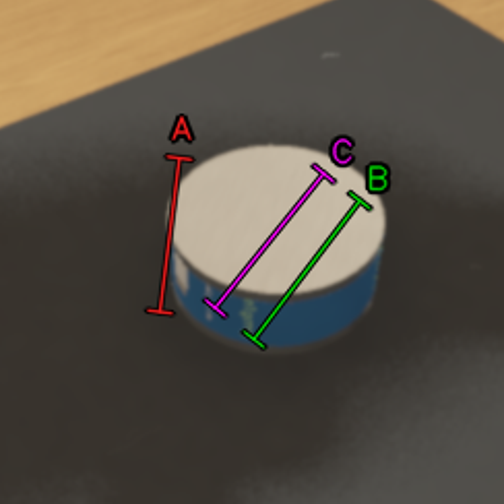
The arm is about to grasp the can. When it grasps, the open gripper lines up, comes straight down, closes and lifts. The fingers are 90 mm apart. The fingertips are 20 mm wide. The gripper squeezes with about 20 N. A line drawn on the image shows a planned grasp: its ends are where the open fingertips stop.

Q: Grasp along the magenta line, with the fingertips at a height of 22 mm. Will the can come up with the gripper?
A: Yes.
